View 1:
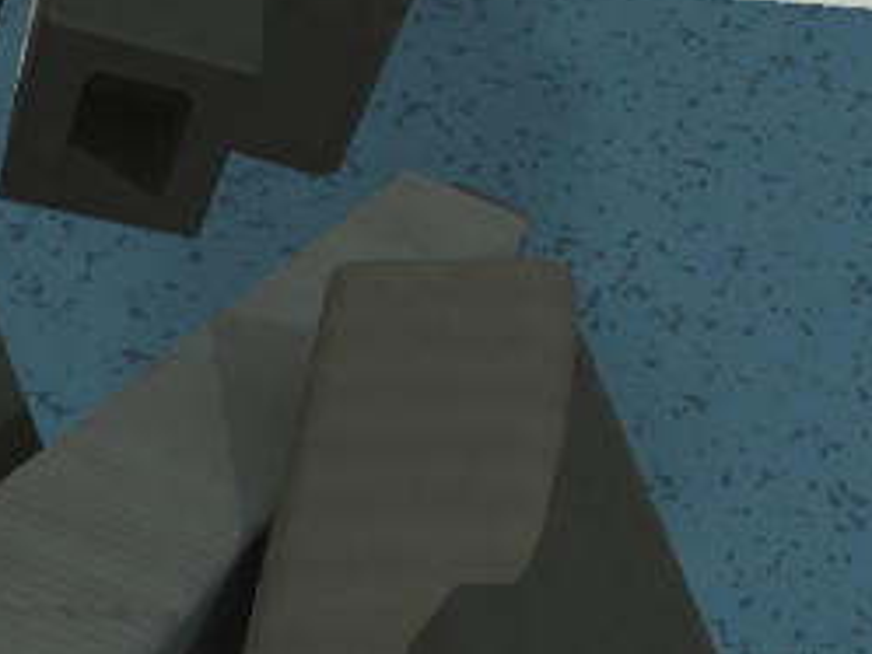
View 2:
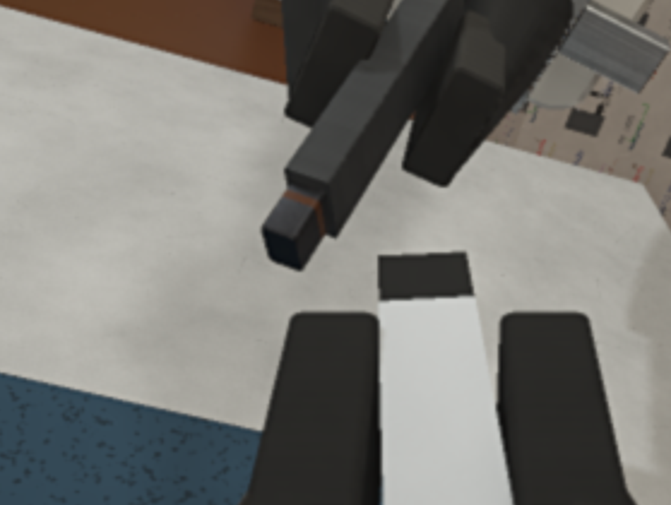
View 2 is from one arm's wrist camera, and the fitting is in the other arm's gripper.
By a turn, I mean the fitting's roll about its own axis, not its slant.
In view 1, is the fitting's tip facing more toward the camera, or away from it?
away
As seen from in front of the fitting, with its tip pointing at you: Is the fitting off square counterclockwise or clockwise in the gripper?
counterclockwise
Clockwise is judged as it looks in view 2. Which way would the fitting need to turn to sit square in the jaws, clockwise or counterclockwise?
clockwise
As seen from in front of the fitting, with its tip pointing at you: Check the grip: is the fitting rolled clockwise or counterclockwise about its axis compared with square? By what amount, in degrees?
counterclockwise, 23 degrees
